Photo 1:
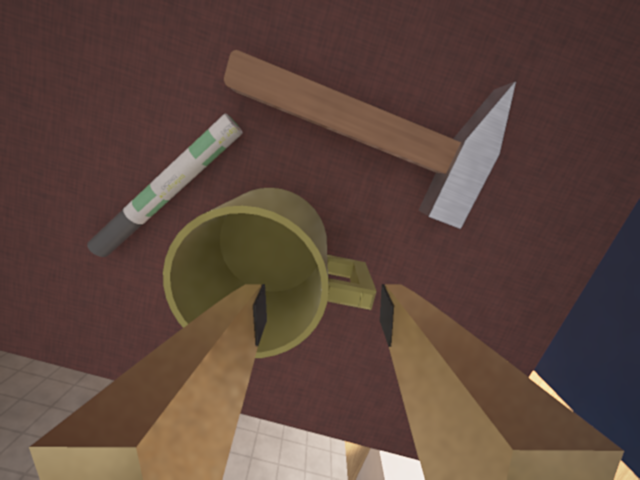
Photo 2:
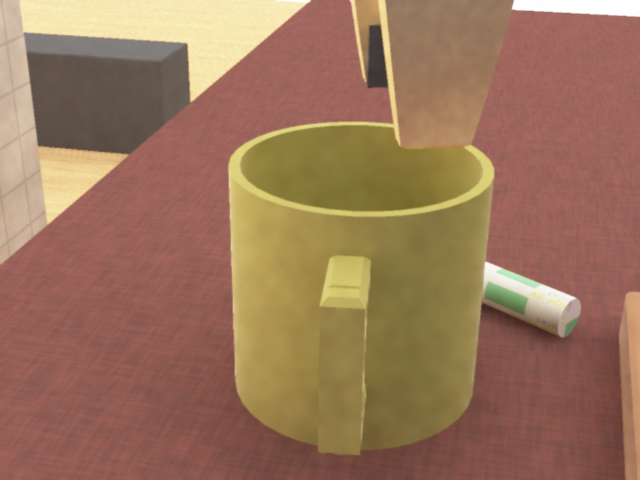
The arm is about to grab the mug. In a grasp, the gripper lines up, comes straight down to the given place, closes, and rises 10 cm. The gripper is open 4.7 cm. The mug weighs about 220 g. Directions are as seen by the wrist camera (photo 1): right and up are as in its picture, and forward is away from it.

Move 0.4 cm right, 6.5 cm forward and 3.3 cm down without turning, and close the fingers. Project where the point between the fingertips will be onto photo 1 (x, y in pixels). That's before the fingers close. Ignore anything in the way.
(328, 333)

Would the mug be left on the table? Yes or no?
Yes

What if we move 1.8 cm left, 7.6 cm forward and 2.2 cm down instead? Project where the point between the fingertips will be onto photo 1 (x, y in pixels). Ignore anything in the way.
(294, 311)

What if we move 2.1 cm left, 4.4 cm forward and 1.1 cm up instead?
(284, 266)
